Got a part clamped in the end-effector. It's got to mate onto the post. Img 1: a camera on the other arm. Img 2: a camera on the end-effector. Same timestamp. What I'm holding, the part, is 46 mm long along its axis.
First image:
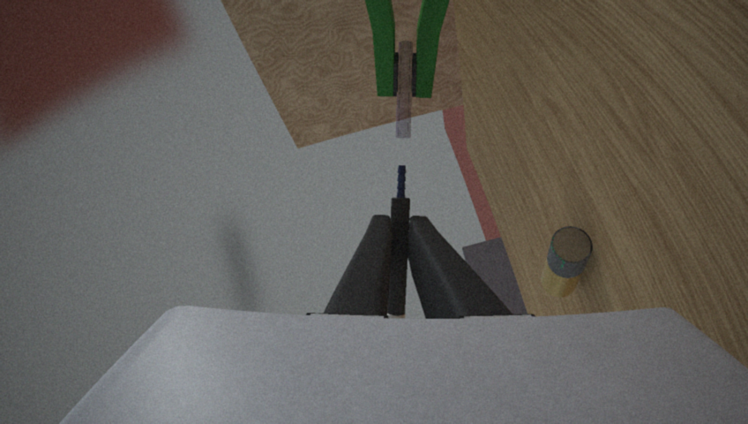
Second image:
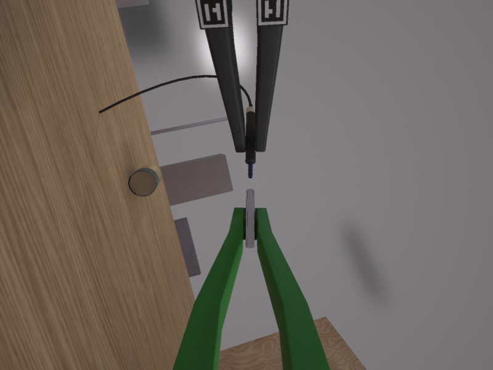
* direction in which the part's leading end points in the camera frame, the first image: [-0.04, 1.00, 0.07]
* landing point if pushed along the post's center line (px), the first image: [402, 165]
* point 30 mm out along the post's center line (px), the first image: [404, 100]
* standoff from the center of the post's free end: 1.3 cm
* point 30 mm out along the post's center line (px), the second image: [250, 211]
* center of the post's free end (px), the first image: [402, 165]

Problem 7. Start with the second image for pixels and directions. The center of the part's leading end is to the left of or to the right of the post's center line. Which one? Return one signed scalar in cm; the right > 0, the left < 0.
0.0
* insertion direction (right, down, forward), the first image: [-0.04, 1.00, 0.07]

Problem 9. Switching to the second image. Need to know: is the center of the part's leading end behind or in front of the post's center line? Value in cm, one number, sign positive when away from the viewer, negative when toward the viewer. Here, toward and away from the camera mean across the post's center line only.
-0.1

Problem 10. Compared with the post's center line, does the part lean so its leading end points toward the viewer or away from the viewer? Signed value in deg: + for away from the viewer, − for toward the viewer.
0
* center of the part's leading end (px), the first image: [403, 137]
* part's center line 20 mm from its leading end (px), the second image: [250, 213]
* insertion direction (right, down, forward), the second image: [0.01, -0.87, 0.48]
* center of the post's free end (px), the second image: [250, 177]
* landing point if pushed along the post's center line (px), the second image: [250, 176]
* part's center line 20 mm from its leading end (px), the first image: [404, 94]
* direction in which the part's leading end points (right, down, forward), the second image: [0.01, -0.87, 0.48]
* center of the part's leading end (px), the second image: [250, 190]
